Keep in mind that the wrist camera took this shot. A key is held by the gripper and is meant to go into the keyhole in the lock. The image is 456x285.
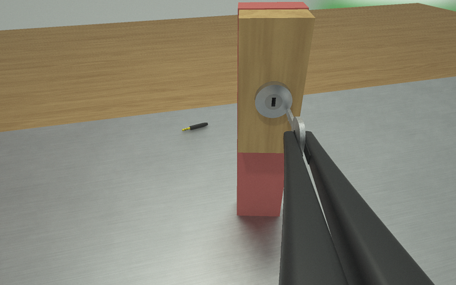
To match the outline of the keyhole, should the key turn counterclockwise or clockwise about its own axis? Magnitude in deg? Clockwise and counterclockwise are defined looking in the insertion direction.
Can't tell exactly from this view: somewhere between 11° clockwise and 18° counterclockwise. A closer look or another angle would help.

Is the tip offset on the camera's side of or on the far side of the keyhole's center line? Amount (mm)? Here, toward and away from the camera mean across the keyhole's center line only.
Far side, 8.7 mm

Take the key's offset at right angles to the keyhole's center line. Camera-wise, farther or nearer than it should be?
Farther

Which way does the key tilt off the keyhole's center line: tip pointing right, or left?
Left

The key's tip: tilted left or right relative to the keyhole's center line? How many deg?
Left, 3°

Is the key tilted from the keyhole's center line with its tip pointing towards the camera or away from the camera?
Away

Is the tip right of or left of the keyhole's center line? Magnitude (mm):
Right, 8.0 mm

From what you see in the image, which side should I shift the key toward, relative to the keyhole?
The left
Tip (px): (287, 111)
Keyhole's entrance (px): (273, 102)
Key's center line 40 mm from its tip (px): (299, 140)
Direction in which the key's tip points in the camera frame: [0.00, -0.53, 0.85]
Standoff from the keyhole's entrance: 2.3 mm
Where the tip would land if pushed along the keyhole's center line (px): (287, 109)
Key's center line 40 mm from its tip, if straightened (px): (296, 144)
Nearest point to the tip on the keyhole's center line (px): (273, 103)
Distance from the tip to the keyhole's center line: 11.8 mm
